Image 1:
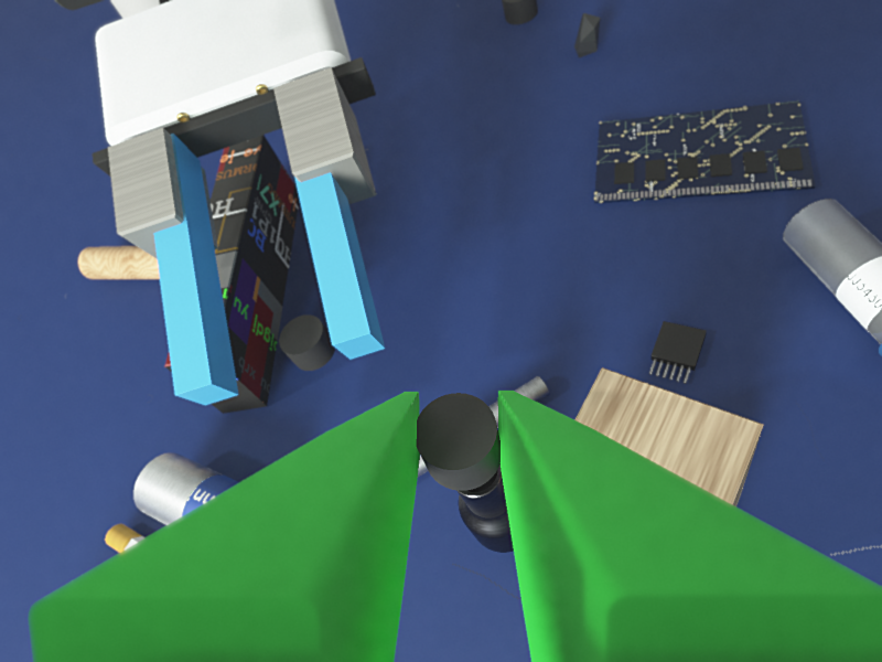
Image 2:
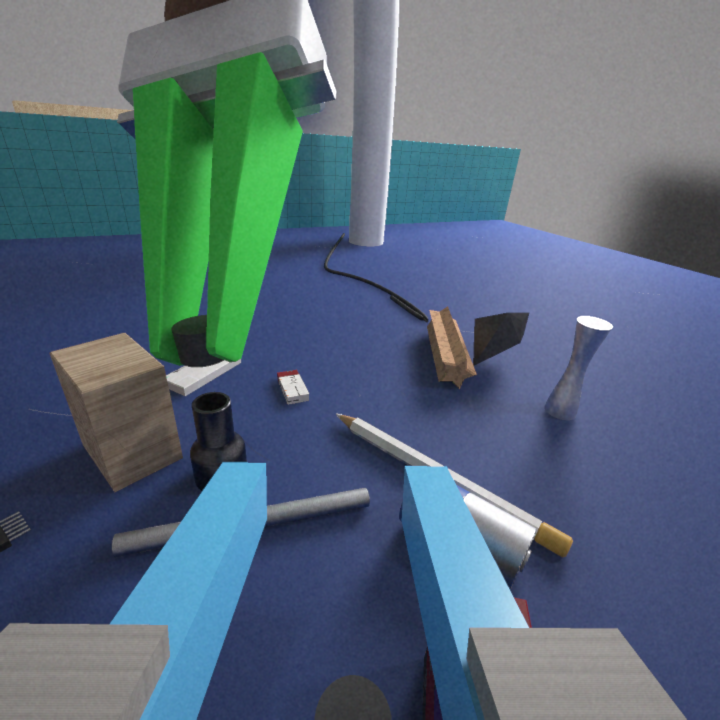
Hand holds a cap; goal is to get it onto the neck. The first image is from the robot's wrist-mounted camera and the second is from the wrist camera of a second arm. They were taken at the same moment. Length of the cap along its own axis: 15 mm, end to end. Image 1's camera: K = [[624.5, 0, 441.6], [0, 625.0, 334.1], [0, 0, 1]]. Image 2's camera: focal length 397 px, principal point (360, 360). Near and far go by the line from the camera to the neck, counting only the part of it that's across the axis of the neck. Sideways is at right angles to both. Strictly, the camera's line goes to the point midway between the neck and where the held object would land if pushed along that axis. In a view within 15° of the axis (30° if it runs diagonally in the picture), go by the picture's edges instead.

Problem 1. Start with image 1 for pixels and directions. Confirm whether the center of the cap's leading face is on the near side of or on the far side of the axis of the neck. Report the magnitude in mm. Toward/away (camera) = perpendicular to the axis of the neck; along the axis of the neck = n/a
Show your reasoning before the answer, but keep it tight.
Image 1: leading end at (463, 453), neck at (475, 470)
Image 2: leading end at (206, 355), neck at (211, 401)
Let g be the gap along the axis, d the offset away from image 1's camera, and s the offset to the right in image 1
s ≈ -0.5 mm
In image 1 it looks 5.7 mm out along the axis: 0.42 g + 0.91 d = 5.7
In image 2 it looks 19.8 mm out along the axis: 0.82 g - 0.57 d + 0.05 s = 19.8
Solving: g = 21.6 mm, d = -3.7 mm
So: 3.7 mm to the near side
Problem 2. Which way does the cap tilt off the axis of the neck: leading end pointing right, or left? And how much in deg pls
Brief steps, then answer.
Leading end at (463, 453)
10 mm back along its center line: (457, 438)
If it were straight, that would be at (453, 438)
The difference has a component of 3.4 px right
At about 3.86 px/mm, that's 3.4 / 3.86 = 0.9 mm
Its top leans asin(0.9 / 10) = 5° that way, so its leading end points left
So: 5 degrees left
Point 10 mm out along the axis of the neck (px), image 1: (468, 457)
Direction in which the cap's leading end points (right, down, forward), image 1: [0.17, 0.55, 0.82]
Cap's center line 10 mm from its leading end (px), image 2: (201, 334)
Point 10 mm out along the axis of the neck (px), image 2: (208, 383)
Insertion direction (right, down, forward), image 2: [-0.07, 0.87, 0.49]
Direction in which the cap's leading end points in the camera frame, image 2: [0.04, 0.88, 0.47]
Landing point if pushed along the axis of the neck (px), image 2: (212, 396)
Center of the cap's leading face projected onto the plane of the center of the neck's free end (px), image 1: (480, 481)
